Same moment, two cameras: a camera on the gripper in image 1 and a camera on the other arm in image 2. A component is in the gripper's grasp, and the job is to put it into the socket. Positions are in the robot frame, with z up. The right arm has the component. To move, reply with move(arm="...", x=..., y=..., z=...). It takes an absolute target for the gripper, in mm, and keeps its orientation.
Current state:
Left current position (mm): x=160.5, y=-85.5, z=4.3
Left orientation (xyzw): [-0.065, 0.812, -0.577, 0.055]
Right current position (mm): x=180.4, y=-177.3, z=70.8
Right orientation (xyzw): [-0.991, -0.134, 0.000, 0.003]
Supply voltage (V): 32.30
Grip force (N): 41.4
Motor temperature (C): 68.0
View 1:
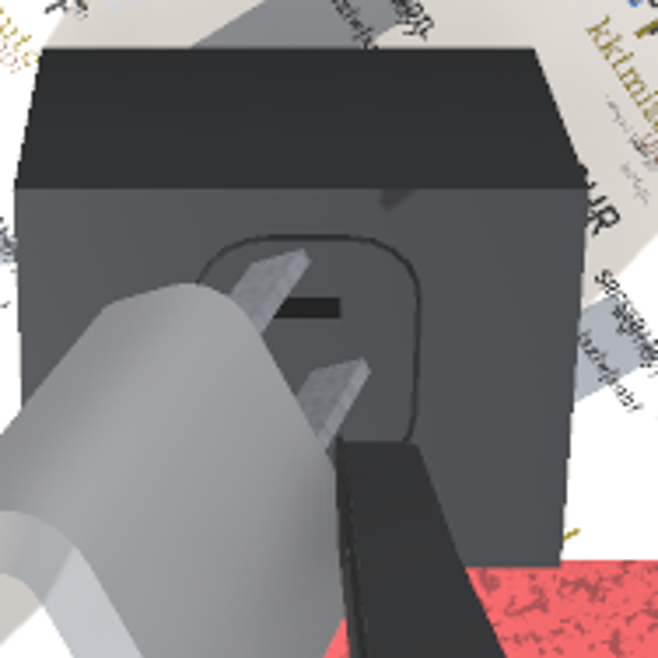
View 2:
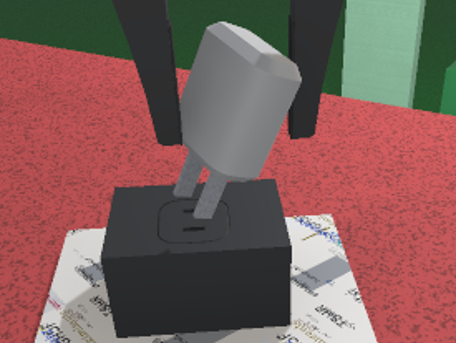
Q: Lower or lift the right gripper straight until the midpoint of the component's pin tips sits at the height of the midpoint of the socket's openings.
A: move(arm="right", x=180.4, y=-177.3, z=58.2)
